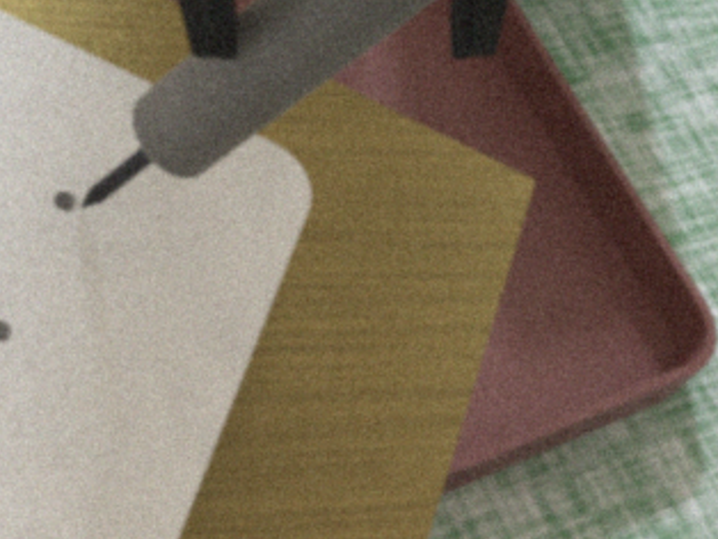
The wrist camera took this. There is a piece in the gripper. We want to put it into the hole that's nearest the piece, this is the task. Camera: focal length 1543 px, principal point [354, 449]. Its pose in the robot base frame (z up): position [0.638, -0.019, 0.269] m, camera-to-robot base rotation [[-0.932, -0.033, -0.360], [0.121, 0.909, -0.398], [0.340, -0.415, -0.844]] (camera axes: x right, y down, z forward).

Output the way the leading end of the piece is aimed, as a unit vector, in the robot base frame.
[0.36, -0.06, -0.93]

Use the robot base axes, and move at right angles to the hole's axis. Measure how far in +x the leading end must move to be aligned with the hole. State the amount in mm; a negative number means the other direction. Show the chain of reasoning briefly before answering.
Move right ≈ -1.8 mm, along [-0.95, 0.31, 0.00]
Move away from the camera ≈ 0.1 mm, along [-0.31, -0.95, 0.00]
x: -1.8 × -0.95 + 0.1 × -0.31 = 1.7 mm
Answer: +1.7

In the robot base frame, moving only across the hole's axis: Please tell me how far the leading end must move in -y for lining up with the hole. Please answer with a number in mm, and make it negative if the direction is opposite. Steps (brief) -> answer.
Move right ≈ -1.8 mm, along [-0.95, 0.31, 0.00]
Move away from the camera ≈ 0.1 mm, along [-0.31, -0.95, 0.00]
y: -1.8 × 0.31 + 0.1 × -0.95 = -0.7 mm
Answer: +0.7

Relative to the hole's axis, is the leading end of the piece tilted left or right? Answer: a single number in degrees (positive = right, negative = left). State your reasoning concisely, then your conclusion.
Leading end at [81, 206]
30 mm back along its center line: [250, 72]
If it were straight, that would be at [144, 28]
The difference has a component of 116.4 px right
At about 10.81 px/mm, that's 116.4 / 10.81 = 10.8 mm
Its back end leans asin(10.8 / 30) = 21° that way, so its leading end points left
Answer: -21

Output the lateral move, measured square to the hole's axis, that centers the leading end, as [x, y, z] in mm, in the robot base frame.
[1.7, -0.6, 0.0]

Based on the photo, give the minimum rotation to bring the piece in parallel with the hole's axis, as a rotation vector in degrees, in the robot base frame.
[4, 21, 0]

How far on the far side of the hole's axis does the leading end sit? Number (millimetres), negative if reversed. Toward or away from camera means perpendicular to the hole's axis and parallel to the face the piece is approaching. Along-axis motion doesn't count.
-0.1
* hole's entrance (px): [65, 201]
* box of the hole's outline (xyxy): [53, 191, 77, 211]
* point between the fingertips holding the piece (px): [343, 41]

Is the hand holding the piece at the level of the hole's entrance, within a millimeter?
yes
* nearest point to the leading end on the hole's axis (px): [65, 200]
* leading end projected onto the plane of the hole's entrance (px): [81, 207]
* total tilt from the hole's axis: 21°
